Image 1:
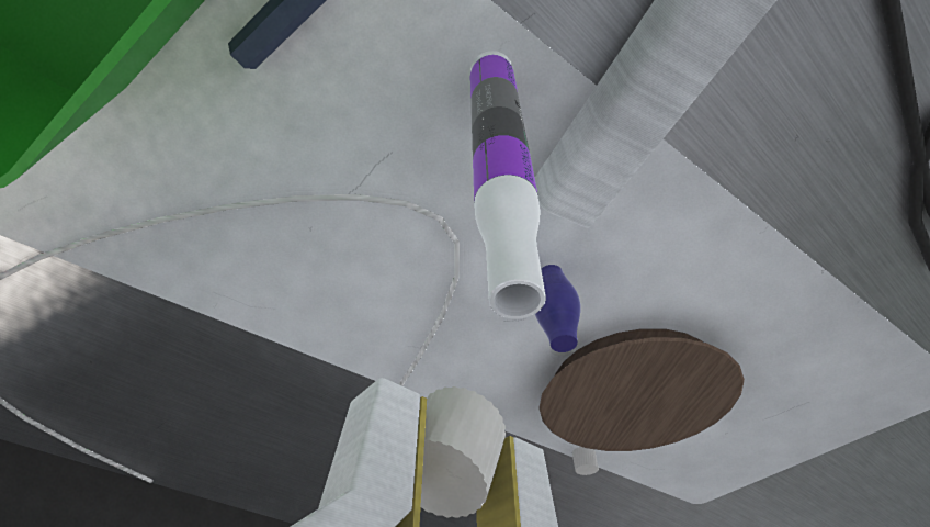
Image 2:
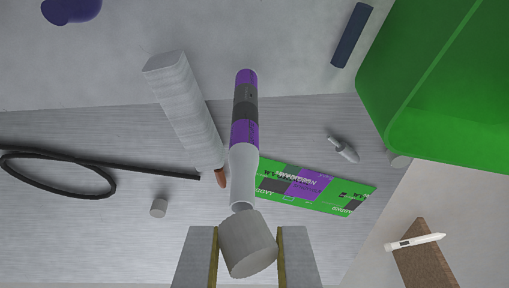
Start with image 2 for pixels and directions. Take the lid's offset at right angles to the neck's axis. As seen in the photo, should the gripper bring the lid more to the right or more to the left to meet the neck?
It should bring it more to the right.
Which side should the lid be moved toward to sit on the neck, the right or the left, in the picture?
right
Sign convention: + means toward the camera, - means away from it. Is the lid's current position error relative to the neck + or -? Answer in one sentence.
The error is +.
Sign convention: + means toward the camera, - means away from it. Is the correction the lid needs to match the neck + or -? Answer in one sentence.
The correction is -.
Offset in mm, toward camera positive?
17.0 mm
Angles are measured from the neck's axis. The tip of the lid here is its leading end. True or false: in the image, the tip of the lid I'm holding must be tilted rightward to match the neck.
True
